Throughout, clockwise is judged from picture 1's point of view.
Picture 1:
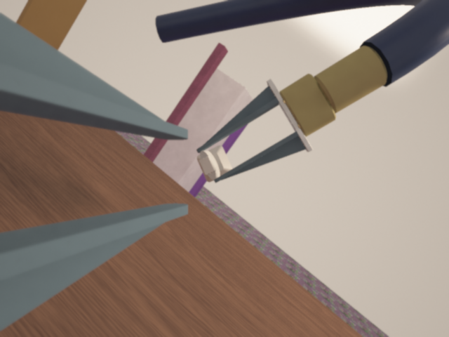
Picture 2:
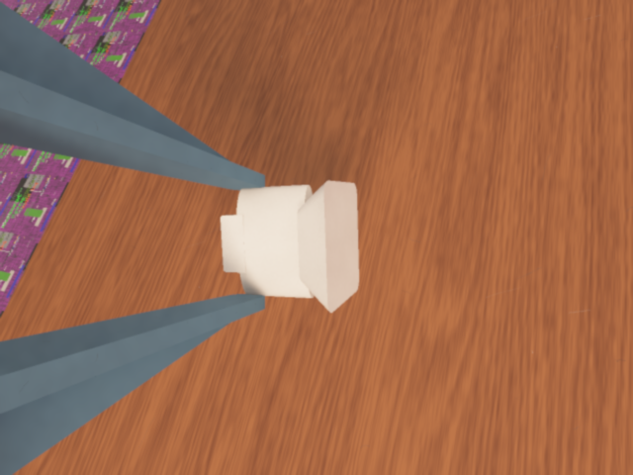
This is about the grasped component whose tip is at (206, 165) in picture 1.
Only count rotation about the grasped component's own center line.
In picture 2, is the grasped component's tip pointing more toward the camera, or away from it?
Away
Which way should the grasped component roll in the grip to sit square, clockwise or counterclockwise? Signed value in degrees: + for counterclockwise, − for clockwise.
6.1
